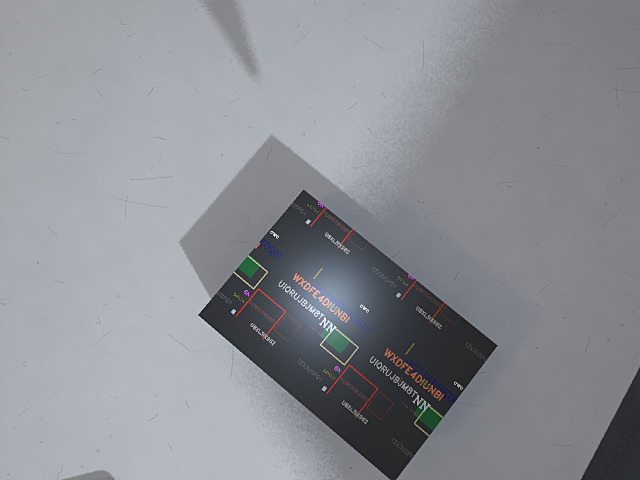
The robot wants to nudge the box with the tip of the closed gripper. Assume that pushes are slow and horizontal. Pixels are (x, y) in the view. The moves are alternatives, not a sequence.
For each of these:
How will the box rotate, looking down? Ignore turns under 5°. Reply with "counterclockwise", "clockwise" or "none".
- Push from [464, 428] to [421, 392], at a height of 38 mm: none
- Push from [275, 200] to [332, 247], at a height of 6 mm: clockwise
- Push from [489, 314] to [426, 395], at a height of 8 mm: clockwise
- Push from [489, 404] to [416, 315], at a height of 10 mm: counterclockwise
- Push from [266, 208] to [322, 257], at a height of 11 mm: clockwise
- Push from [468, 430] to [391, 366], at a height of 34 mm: none
